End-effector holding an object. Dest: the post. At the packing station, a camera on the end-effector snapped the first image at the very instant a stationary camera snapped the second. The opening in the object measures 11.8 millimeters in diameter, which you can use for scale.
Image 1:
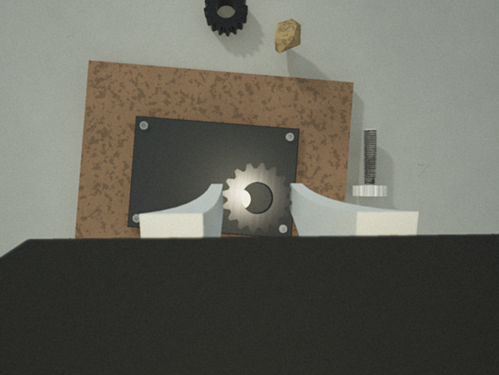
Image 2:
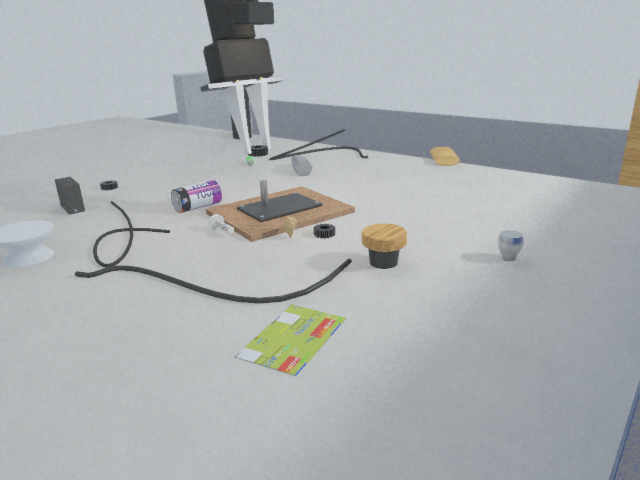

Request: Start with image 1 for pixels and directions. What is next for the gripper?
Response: Shift the object 5.9 mm to the left and 1.5 mm toward the bottom of the picture. Then slide it straight on.
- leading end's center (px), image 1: (256, 197)
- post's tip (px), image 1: (240, 199)
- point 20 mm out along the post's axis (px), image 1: (240, 200)
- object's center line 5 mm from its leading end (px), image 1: (256, 197)
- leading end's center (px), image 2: (257, 154)
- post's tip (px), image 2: (263, 180)
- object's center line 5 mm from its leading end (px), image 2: (257, 150)
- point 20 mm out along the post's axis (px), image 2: (262, 165)
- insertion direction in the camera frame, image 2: [0.03, 0.92, 0.39]
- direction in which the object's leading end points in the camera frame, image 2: [0.02, 0.92, 0.39]
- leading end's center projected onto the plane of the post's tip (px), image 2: (260, 181)
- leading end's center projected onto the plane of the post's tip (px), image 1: (252, 196)
